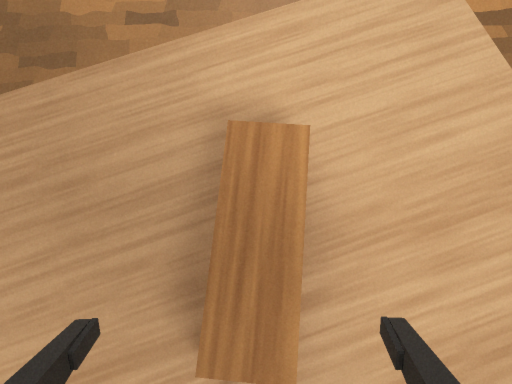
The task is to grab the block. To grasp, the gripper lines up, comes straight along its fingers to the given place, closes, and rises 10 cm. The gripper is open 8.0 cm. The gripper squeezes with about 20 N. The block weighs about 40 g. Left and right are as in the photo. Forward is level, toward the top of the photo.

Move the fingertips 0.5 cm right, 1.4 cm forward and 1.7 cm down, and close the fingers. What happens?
It's held firmly, and lifts cleanly.
